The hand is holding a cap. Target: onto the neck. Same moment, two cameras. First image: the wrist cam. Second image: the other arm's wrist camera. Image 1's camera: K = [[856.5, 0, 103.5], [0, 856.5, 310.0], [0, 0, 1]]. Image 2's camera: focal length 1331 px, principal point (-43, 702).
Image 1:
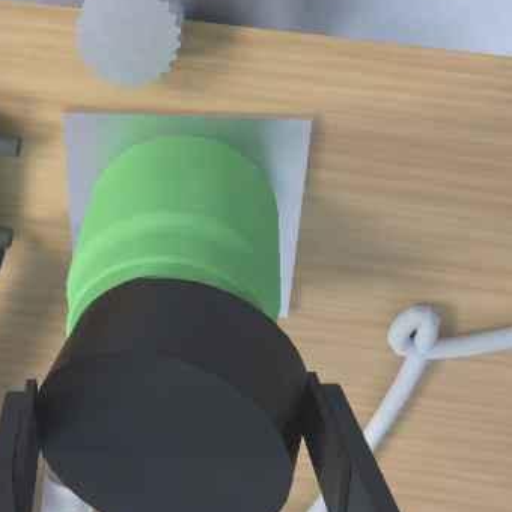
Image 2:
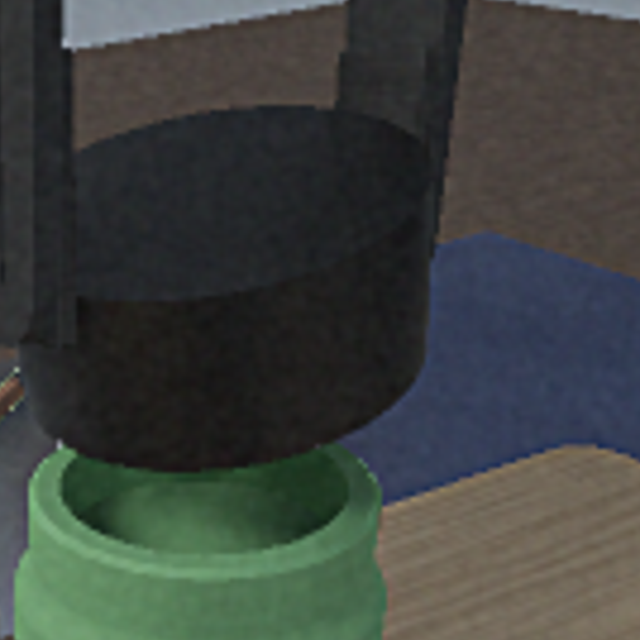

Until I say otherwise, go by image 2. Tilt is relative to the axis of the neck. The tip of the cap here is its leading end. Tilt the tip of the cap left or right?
Left
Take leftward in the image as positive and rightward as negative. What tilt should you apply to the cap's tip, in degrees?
7°
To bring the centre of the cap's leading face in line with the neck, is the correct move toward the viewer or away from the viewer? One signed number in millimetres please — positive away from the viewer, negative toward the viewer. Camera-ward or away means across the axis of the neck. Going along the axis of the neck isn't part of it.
-7.1
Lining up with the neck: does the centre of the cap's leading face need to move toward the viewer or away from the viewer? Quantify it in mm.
toward, 7.1 mm
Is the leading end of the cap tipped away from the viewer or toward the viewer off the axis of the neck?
away
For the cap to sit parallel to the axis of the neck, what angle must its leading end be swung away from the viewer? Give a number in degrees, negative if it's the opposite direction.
-8
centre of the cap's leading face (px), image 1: (185, 376)
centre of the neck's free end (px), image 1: (166, 342)
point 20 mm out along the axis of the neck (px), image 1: (159, 396)
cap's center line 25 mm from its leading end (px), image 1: (157, 452)
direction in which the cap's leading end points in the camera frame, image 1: [0.32, -0.61, 0.73]
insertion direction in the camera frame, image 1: [0.14, -0.62, 0.77]
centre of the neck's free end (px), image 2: (201, 482)
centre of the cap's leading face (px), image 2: (219, 359)
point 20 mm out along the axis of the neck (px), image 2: (208, 357)
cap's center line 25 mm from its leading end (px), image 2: (205, 197)
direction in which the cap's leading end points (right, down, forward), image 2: [0.21, 0.72, 0.67]
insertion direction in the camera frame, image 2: [0.06, 0.80, 0.59]
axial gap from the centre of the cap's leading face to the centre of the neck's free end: 16.9 mm
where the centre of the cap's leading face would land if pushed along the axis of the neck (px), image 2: (213, 462)
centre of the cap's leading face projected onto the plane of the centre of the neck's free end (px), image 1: (190, 332)
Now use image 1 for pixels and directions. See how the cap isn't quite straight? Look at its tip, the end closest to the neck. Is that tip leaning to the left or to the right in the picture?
Right
